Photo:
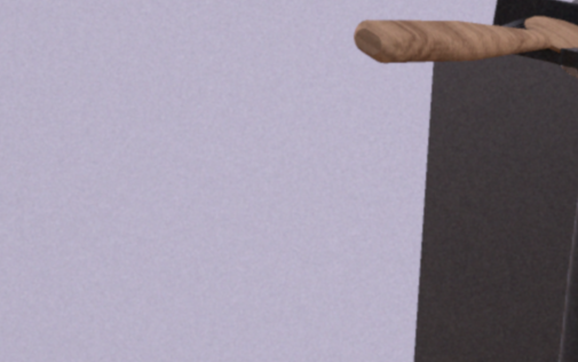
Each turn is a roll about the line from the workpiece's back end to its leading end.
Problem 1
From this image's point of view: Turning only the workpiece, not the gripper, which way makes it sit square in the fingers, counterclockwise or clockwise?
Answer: Counterclockwise
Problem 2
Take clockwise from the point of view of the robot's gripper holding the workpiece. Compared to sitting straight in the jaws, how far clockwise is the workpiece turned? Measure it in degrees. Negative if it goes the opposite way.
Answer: -18
